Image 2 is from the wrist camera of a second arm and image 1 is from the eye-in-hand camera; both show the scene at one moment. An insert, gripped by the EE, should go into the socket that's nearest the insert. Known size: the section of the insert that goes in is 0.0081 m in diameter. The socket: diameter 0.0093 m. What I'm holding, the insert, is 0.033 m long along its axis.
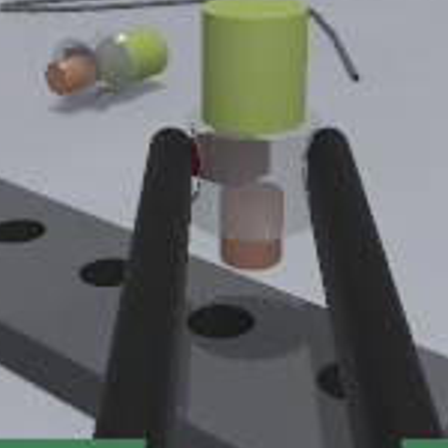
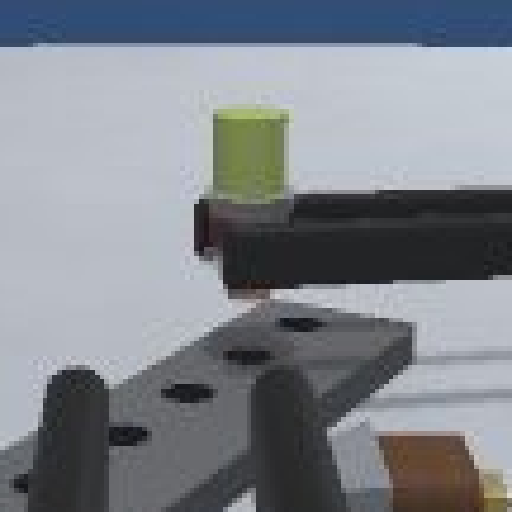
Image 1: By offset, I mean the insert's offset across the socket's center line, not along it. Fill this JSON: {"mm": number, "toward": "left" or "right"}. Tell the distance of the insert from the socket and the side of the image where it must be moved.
{"mm": 4.0, "toward": "left"}
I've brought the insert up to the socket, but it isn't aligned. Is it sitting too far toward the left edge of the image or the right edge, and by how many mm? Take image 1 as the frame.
The right edge, 4.0 mm
